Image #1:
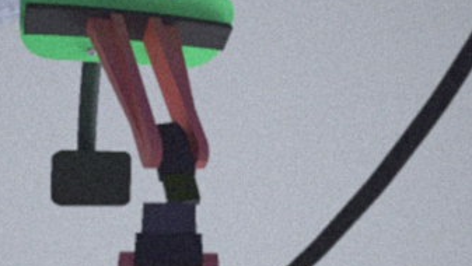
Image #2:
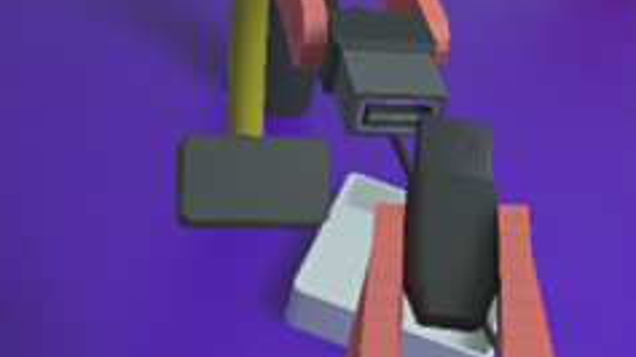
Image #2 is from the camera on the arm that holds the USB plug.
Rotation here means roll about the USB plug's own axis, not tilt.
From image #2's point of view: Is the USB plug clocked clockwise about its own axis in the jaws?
Yes
